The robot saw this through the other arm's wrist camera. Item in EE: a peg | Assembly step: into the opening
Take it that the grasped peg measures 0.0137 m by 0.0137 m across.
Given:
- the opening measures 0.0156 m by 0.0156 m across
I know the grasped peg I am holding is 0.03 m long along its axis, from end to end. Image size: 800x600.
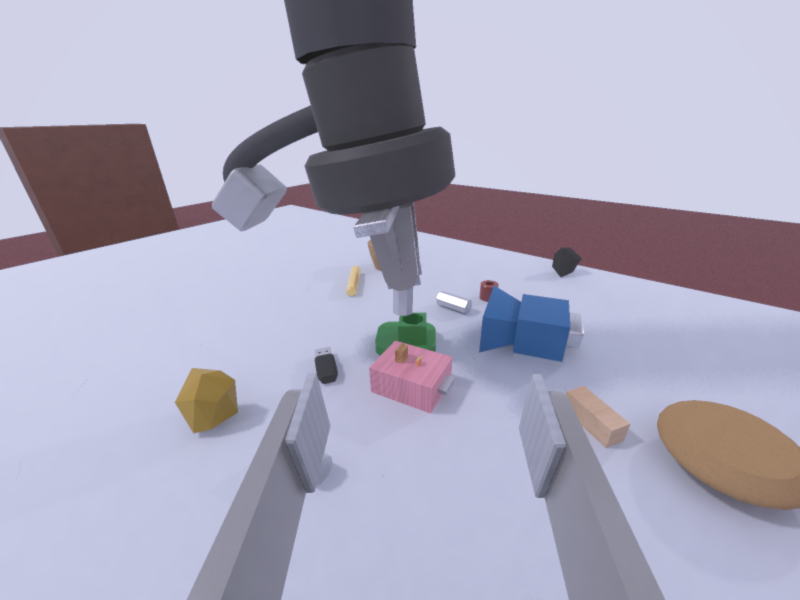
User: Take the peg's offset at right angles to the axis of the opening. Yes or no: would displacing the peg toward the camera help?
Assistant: No
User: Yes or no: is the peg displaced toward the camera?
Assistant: Yes
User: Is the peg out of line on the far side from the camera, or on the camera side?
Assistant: On the camera side, 13 mm.
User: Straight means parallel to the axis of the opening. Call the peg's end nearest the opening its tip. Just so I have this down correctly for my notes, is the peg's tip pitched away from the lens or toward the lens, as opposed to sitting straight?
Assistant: Toward
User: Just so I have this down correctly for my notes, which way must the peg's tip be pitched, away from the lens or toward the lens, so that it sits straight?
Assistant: Away
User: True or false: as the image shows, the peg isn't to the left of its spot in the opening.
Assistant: False
